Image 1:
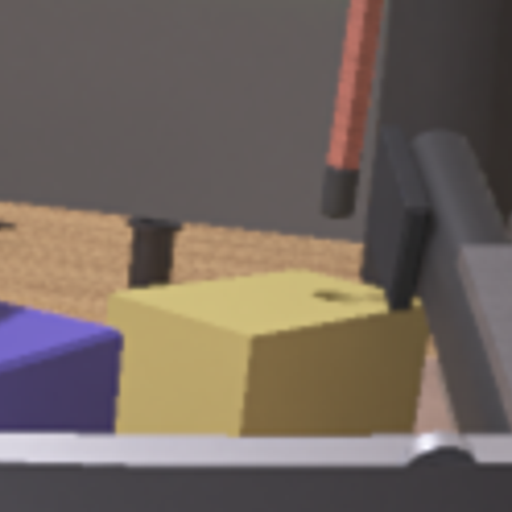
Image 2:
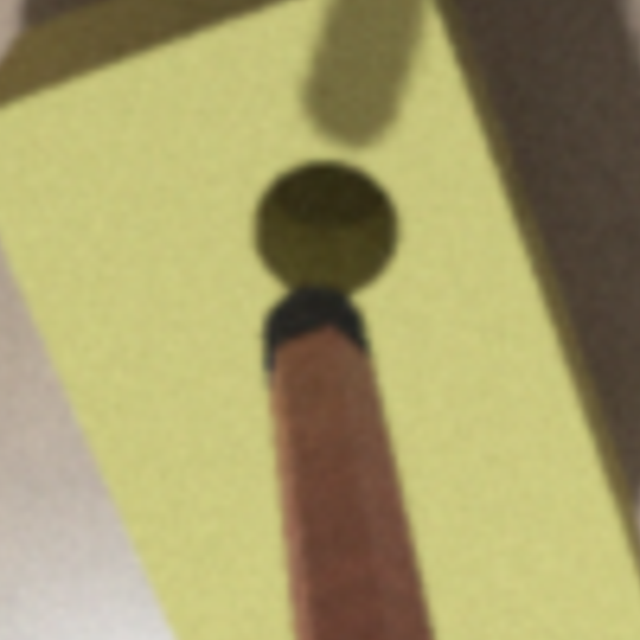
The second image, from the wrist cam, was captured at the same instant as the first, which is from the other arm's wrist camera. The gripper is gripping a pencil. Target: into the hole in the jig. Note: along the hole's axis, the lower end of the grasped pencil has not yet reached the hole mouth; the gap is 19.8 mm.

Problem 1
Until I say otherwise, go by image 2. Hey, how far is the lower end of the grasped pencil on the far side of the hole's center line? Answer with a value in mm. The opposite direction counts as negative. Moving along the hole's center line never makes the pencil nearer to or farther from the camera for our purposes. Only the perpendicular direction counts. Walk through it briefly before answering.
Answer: Image 2: leading end at [313, 331], hole at [325, 230]
Image 1: leading end at [335, 216], hole at [338, 296]
Let g be the gap along the axis, d the offset away from image 2's camera, and s the offset to the right in image 2
s ≈ -0.2 mm
In image 2 it looks 8.1 mm out along the axis: 0.26 g + 0.97 d = 8.1
In image 1 it looks 19.1 mm out along the axis: 0.98 g - 0.1 d - 0.17 s = 19.1
Solving: g = 19.8 mm, d = 3.1 mm
Answer: 3.1

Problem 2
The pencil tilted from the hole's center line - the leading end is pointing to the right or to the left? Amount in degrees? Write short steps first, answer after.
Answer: Leading end at [313, 331]
50 mm back along its center line: [351, 564]
If it were straight, that would be at [291, 564]
The difference has a component of 59.0 px to the right
At about 16.08 px/mm, that's 59.0 / 16.08 = 3.7 mm
Its back end leans asin(3.7 / 50) = 4° that way, so its leading end points to the left
Answer: left, 4°
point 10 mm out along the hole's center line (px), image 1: [343, 256]
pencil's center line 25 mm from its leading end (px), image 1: [351, 113]
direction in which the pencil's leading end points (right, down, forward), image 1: [-0.12, 0.97, 0.22]
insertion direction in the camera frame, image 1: [-0.09, 0.98, 0.16]
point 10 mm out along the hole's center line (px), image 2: [322, 260]
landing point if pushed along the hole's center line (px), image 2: [319, 265]
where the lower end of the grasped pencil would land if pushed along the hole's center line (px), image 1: [326, 296]
